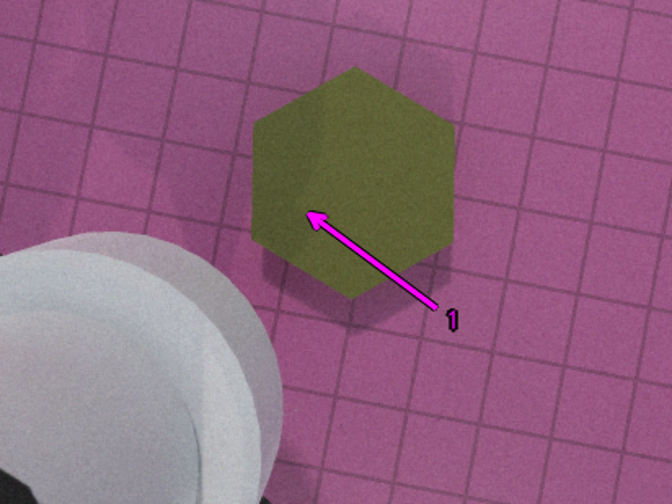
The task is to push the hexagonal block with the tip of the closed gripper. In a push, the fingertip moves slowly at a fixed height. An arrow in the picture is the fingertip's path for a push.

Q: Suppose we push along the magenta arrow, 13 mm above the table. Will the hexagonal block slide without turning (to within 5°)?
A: No.

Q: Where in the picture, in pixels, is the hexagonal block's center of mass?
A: (355, 180)

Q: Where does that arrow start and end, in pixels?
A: From (434, 307) to (310, 214)
